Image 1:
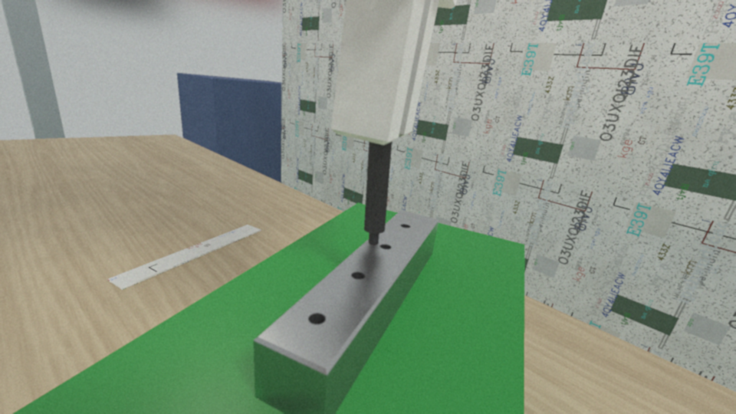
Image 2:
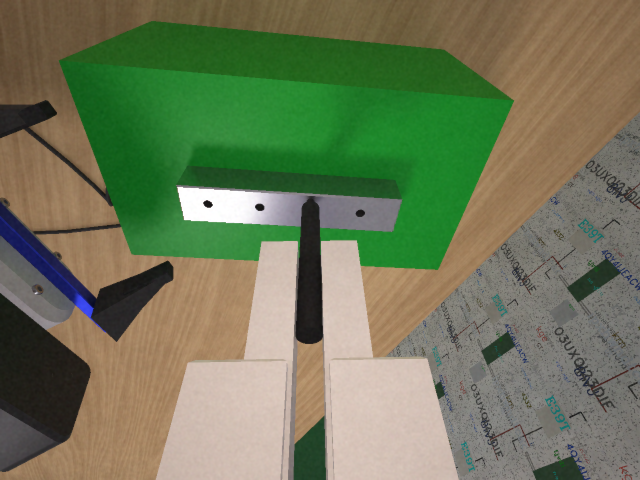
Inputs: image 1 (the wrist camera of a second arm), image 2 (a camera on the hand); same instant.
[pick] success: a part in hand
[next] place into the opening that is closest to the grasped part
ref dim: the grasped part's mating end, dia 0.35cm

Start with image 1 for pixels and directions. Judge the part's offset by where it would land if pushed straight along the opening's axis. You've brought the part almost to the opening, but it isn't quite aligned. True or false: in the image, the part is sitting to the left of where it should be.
True
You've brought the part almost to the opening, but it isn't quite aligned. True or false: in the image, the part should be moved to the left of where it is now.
False
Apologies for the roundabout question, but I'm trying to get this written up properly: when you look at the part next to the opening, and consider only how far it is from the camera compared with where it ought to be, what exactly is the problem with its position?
It's too far from the camera
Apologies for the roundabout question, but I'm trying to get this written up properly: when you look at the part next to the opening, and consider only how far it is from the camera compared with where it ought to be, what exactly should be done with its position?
Move it closer to the camera
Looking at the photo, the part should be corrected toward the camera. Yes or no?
Yes
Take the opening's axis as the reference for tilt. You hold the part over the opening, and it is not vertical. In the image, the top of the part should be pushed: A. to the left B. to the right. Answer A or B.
B
